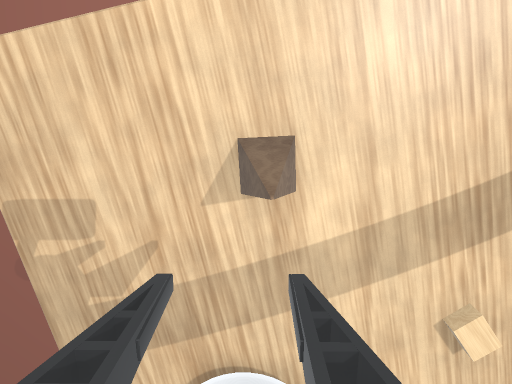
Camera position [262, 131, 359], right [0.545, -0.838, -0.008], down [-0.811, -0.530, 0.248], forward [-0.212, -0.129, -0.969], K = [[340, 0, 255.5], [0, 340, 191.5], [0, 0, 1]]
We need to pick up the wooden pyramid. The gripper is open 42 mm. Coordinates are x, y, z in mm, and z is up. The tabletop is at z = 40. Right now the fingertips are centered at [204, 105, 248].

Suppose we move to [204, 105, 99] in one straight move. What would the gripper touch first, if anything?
The wooden pyramid

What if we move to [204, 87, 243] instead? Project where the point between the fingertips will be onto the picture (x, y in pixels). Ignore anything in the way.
[271, 299]

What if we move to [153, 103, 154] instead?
[204, 271]
